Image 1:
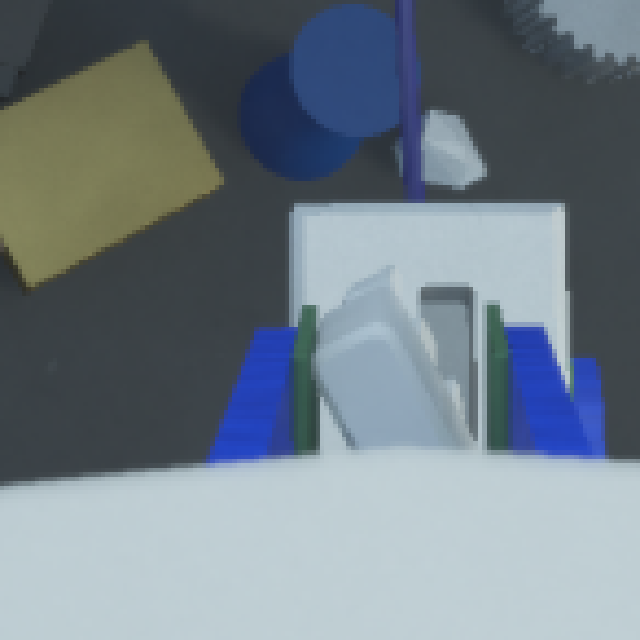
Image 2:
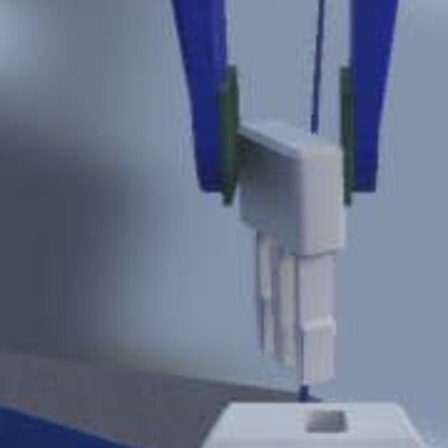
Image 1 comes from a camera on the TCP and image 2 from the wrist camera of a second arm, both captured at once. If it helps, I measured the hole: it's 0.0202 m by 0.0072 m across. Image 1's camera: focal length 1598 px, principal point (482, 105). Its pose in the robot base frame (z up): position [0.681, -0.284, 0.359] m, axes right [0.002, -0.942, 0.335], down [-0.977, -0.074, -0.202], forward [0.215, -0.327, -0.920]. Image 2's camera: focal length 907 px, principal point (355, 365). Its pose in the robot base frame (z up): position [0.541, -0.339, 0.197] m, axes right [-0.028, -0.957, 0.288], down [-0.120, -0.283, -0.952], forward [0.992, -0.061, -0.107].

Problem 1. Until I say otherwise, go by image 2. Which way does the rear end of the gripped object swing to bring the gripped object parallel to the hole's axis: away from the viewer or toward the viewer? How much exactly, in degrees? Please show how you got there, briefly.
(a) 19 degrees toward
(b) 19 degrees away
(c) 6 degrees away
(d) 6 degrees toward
If it were straight, the gripped object would be seen about 83° from end-on
It's seen about 64° from end-on
Its rear end leans 83 - 64 = 19° toward the viewer, so its tip points away from the viewer
So: b

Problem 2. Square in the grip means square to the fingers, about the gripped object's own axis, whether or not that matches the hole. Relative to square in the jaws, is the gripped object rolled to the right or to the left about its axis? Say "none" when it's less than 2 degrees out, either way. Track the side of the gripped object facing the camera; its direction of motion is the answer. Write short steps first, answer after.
Across its tip, its midline runs from (278, 366) to (310, 358)
Square in the fingers, that would run from (277, 362) to (312, 361)
So it's rolled about 27° to the right
So: Right

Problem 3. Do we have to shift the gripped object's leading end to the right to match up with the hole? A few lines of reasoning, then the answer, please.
Tip at (294, 362), hole at (325, 420)
Gap along the axis ≈ 9.6 mm
Pushed straight in, it lands at (294, 418)
Its miss has a component of 30.8 px to the left
Scale that way ≈ 5.88 px/mm
Offset = 30.8 / 5.88 = 5.2 mm
So: Yes

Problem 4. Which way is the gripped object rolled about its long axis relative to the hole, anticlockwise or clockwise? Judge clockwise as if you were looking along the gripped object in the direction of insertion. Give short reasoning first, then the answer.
Across its tip, its midline runs from (278, 366) to (310, 358)
Matched to the hole, that would run from (277, 362) to (312, 361)
So it's rolled about 27° anticlockwise
So: Anticlockwise

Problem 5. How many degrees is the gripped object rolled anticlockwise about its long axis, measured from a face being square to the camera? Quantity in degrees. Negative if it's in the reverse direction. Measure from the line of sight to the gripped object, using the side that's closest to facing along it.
25
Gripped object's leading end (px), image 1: (405, 338)
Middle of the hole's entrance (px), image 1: (447, 367)
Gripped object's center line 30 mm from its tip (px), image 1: (401, 418)
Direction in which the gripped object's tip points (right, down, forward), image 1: [-0.04, -0.12, 0.99]
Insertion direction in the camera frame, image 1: [-0.05, 0.22, 0.98]
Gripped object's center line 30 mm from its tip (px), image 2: (288, 188)
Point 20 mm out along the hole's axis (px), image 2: (325, 301)
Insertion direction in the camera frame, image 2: [0.00, 0.99, 0.12]
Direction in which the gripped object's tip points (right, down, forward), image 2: [0.00, 0.90, 0.44]
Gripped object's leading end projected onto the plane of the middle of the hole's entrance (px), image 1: (404, 344)

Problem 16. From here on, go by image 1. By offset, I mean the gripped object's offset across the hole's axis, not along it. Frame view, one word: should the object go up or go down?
down

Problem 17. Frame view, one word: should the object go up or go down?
down
